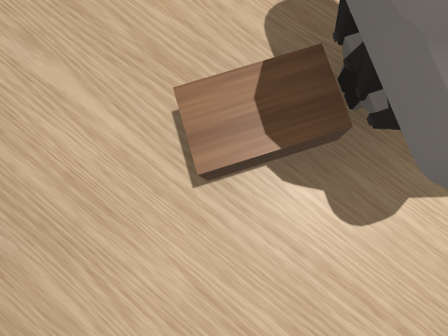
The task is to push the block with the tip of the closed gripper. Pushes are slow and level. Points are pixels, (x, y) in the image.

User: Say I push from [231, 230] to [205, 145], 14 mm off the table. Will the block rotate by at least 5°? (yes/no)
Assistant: yes
